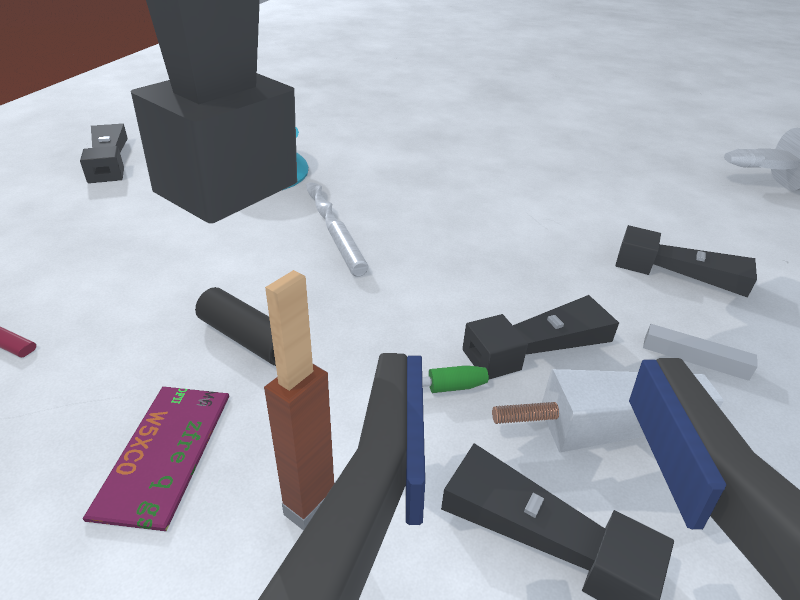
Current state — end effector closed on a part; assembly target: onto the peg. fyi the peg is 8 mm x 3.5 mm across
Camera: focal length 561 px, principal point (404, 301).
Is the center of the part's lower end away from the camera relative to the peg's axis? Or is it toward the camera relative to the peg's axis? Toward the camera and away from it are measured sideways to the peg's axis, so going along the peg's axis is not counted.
Toward
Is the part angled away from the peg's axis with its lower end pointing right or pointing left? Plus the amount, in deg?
2° left
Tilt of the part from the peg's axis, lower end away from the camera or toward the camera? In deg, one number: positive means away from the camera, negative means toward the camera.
3
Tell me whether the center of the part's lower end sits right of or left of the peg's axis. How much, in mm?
8 mm left
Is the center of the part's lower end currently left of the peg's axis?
Yes
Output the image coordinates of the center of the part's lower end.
(227, 186)
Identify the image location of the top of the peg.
(285, 281)
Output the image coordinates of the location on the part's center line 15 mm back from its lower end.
(216, 97)
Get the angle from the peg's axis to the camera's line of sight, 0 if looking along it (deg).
55
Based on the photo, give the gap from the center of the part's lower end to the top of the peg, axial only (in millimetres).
25
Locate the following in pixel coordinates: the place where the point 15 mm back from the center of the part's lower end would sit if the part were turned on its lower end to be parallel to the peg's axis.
(212, 95)
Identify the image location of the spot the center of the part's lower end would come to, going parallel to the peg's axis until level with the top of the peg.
(247, 306)
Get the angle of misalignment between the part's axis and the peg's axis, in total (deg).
4
